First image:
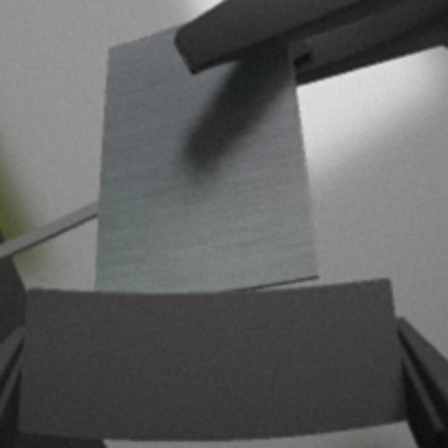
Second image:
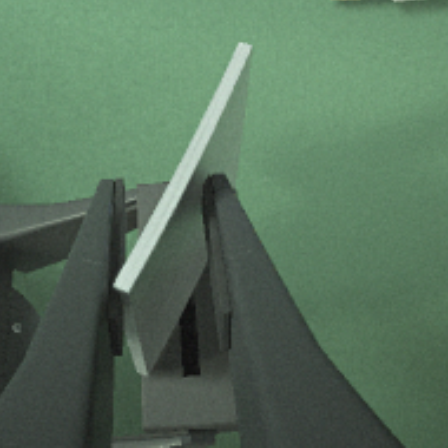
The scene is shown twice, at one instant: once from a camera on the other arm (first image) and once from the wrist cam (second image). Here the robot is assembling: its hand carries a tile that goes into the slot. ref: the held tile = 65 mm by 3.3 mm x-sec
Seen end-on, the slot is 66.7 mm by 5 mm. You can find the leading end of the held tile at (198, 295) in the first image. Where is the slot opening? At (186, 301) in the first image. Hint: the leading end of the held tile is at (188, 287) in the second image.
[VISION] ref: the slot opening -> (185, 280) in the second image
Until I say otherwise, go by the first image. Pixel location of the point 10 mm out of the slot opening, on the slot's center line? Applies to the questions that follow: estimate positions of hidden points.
(186, 265)
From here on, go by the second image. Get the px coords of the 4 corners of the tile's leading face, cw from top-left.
(222, 204), (232, 207), (147, 376), (137, 372)
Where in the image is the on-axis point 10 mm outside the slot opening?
(185, 270)
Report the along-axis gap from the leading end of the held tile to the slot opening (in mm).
1.7
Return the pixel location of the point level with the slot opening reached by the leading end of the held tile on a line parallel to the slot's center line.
(188, 288)
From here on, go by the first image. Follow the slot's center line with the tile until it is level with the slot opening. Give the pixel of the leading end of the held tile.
(199, 301)
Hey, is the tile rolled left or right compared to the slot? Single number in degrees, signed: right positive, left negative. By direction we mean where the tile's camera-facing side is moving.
-26.5
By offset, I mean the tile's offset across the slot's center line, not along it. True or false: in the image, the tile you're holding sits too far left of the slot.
False
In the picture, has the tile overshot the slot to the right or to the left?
It has overshot to the right.
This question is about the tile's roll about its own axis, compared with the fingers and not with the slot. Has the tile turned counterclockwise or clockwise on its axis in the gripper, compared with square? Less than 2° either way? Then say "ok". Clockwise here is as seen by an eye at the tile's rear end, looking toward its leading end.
clockwise
